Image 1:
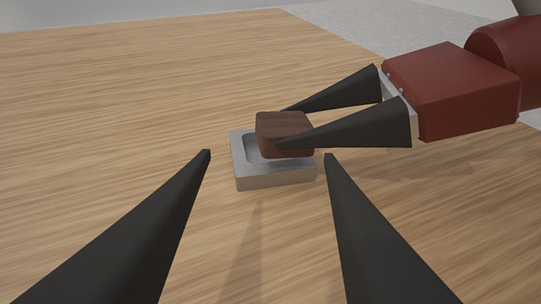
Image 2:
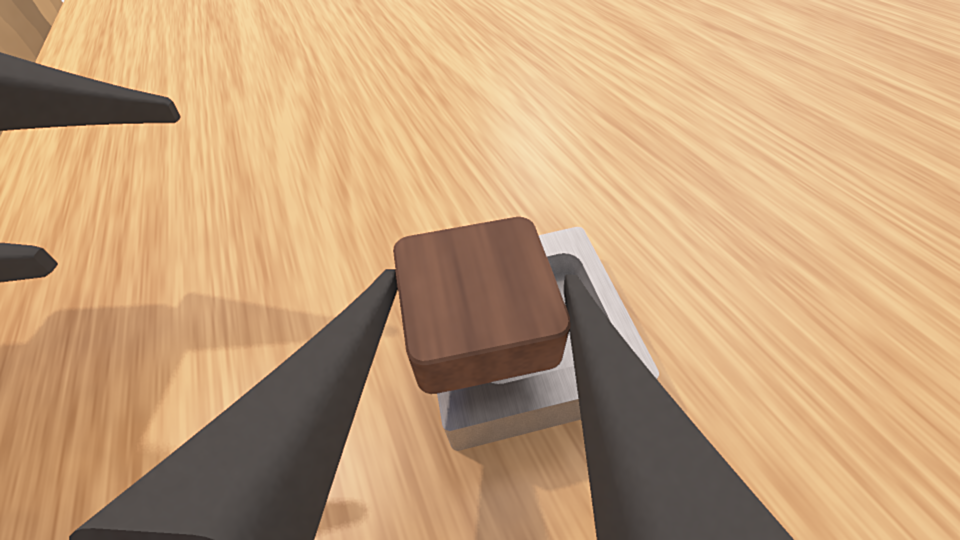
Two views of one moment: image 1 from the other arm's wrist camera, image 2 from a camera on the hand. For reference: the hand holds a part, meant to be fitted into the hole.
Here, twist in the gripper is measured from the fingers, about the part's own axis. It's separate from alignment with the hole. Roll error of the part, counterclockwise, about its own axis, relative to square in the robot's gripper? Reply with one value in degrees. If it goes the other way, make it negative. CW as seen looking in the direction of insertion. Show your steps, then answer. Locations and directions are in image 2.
Across its lower end, its midline runs from (412, 331) to (543, 305)
Square in the fingers, that would run from (412, 316) to (546, 321)
So it's rolled about 15° counterclockwise
=> +15
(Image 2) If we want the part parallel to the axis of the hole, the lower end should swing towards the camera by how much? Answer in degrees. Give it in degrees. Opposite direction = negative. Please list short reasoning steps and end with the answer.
Lower end at (478, 318)
20 mm back along its center line: (476, 284)
If it were straight, that would be at (471, 281)
The difference has a component of 3.5 px closer to the camera
At about 2.55 px/mm, that's 3.5 / 2.55 = 1.4 mm
Its upper end leans asin(1.4 / 20) = 4° that way, so its lower end points farther from the camera
=> +4
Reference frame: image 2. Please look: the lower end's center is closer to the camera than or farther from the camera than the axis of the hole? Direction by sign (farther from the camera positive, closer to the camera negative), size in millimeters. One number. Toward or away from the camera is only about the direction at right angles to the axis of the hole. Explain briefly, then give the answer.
Image 2: lower end at (478, 318), hole at (534, 311)
Image 1: lower end at (283, 143), hole at (269, 145)
Let g be the gap along the axis, d the offset away from image 2's camera, and s the offset to the right in image 2
s ≈ -19.9 mm
In image 2 it looks -2.0 mm out along the axis: 0.58 g + 0.81 d + 0.08 s = -2.0
In image 1 it looks 1.4 mm out along the axis: 0.8 g - 0.02 d + 0.6 s = 1.4
Solving: g = 16.4 mm, d = -12.2 mm
=> -12.2
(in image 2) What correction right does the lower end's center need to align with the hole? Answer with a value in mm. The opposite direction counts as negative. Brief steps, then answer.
Lower end at (478, 318), hole at (534, 311)
Gap along the axis ≈ 16.5 mm
Pushed straight in, it lands at (483, 344)
Its miss has a component of 53.6 px left
Scale that way ≈ 2.69 px/mm
Offset = 53.6 / 2.69 = 19.9 mm
=> +19.9
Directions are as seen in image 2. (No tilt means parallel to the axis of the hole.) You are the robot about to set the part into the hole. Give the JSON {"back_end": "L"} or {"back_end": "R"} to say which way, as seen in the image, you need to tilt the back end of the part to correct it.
{"back_end": "L"}
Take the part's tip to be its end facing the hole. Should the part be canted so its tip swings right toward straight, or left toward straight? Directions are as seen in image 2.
Right
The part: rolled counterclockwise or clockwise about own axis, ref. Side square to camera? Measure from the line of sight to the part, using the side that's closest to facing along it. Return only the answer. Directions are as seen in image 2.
Counterclockwise
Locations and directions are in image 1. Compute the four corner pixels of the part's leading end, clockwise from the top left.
(255, 132), (299, 130), (314, 156), (263, 159)
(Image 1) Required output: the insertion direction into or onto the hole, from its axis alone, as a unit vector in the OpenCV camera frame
[0.00, 0.79, 0.61]
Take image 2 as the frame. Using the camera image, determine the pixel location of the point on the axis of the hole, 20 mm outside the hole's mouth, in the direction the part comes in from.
(533, 278)
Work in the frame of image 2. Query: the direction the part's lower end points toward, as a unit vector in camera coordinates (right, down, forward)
[0.03, 0.60, 0.80]
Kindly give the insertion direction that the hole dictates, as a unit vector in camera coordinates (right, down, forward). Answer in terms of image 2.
[0.10, 0.65, 0.76]
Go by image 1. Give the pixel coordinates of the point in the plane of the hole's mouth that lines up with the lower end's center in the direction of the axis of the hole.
(282, 157)
